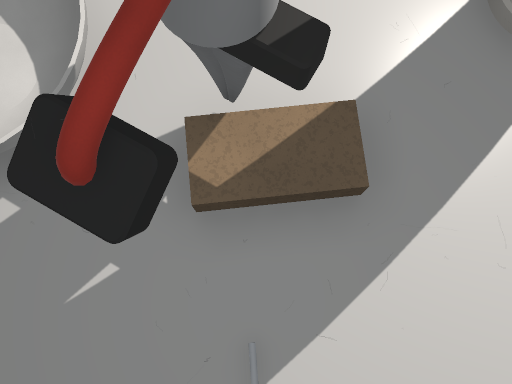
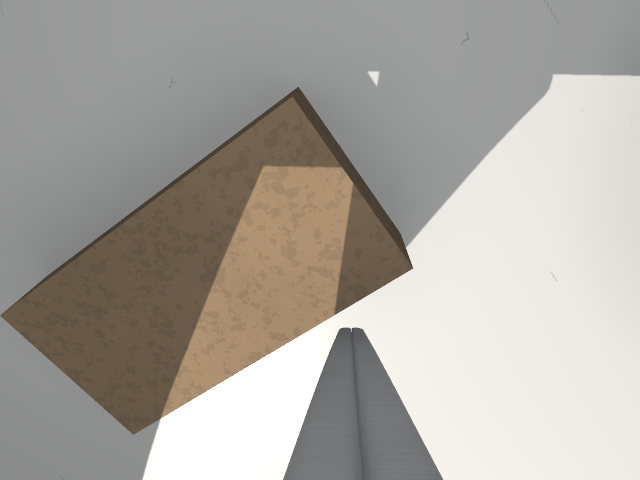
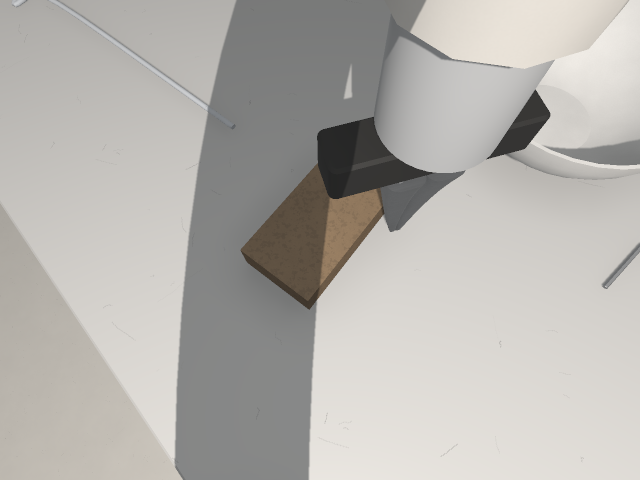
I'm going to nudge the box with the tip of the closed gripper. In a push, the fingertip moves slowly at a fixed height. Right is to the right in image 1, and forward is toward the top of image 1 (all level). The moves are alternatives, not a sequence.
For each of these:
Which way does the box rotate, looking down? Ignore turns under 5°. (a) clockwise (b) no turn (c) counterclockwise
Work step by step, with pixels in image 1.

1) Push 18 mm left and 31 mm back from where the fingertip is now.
Center of mass: [274, 156]
Path: [230, 97] to [204, 138]
Looking along the push, its line passes 50 mm right of the center of mass.
Pushing on the right turns it counterclockwise.
Answer: c

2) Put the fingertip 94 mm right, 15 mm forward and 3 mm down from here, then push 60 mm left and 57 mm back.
Center of mass: [274, 156]
Path: [357, 80] to [277, 154]
The line of the push goes through the center of mass.
The fingertip meets that side 52° from head-on, so it slides along it, and the force ends up left of the center of mass.
That turns it clockwise.
Answer: a

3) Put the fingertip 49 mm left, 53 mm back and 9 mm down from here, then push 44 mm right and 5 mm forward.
Center of mass: [274, 156]
Path: [162, 170] to [222, 164]
The line of the push goes through the center of mass.
That leaves almost no lever to turn it.
Answer: b
